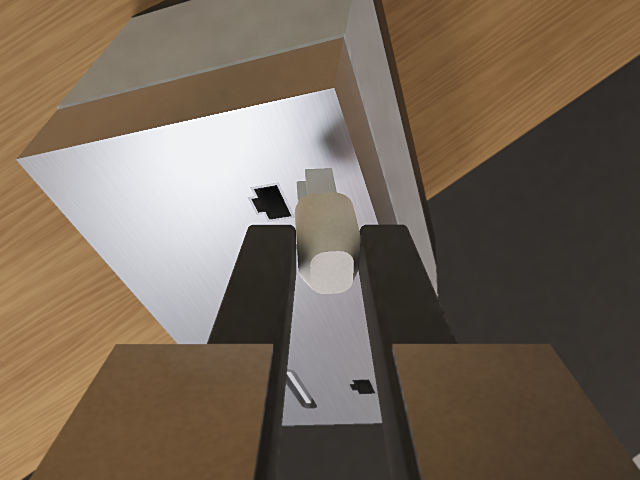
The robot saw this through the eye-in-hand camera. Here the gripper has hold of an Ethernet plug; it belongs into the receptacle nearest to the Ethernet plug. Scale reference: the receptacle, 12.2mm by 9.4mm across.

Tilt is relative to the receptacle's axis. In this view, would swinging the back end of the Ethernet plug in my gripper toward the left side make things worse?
No

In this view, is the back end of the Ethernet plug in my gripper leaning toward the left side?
No

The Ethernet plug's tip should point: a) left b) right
b

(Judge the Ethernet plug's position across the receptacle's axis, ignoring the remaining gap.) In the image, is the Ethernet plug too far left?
No

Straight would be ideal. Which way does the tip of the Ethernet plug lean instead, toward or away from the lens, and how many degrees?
Away from the lens, 10.5°

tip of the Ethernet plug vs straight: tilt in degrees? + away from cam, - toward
+10.5°

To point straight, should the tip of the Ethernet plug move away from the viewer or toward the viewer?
toward

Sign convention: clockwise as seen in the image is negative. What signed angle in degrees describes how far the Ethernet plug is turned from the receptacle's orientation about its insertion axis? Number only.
-16.9

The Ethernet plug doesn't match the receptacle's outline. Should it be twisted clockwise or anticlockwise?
anticlockwise

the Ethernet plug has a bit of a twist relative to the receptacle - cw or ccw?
cw

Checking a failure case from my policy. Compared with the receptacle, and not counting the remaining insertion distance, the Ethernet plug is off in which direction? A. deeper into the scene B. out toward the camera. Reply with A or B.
B

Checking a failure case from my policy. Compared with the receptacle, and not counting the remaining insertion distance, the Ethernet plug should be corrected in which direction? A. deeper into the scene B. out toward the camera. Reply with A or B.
A

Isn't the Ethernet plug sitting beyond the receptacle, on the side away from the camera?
No
